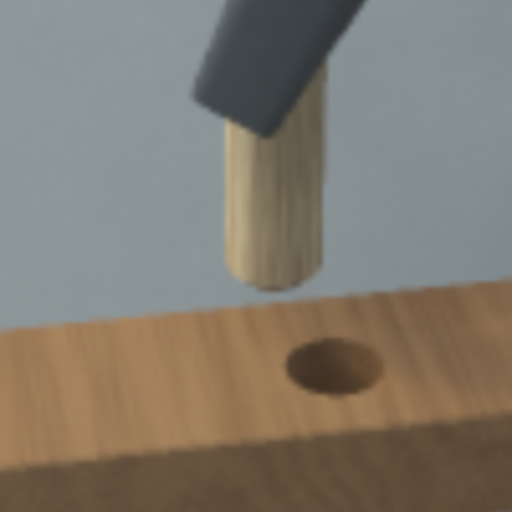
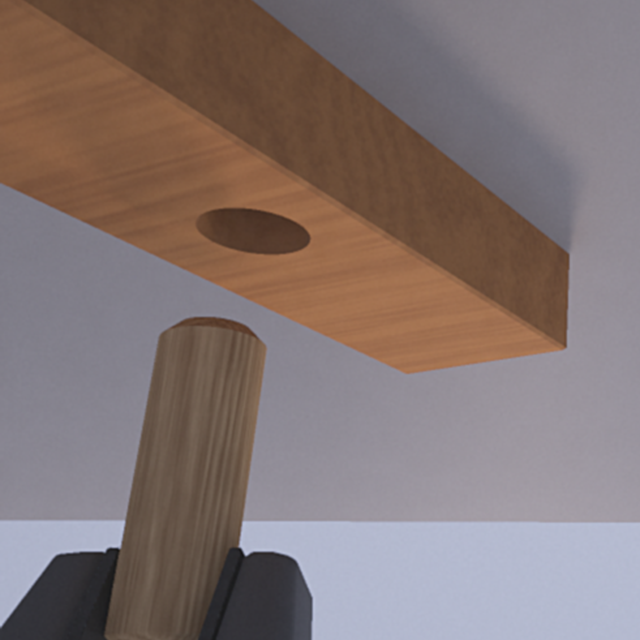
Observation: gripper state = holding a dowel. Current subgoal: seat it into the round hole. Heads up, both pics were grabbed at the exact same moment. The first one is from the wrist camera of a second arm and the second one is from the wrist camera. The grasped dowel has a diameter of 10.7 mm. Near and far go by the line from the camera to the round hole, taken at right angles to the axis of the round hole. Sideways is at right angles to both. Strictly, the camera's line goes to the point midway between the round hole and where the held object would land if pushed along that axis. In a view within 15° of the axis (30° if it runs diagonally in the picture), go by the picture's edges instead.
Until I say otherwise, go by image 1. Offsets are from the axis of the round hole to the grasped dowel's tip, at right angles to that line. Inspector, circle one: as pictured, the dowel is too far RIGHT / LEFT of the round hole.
Left
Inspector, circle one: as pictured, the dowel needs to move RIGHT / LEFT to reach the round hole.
Right
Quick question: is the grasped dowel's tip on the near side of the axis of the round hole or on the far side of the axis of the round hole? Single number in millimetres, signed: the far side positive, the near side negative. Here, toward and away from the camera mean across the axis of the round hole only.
7.6
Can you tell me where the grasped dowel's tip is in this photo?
[273, 273]
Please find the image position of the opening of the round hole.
[334, 366]
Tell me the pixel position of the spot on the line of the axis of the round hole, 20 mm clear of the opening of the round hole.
[338, 214]
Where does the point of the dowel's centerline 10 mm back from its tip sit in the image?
[274, 197]
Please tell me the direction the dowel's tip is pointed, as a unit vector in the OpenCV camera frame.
[0.01, 0.79, 0.62]
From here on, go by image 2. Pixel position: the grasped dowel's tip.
[216, 328]
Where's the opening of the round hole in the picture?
[253, 232]
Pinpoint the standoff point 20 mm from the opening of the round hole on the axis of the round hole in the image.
[224, 421]
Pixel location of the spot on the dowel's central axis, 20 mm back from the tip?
[186, 515]
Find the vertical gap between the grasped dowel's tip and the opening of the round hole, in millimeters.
7.4 mm
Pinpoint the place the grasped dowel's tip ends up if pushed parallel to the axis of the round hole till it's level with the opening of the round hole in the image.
[226, 265]
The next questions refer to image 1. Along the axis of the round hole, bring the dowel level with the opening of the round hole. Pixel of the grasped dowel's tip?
[273, 327]
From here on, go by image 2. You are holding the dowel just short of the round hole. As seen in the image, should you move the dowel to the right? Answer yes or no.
Yes
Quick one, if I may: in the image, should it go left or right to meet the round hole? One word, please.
right
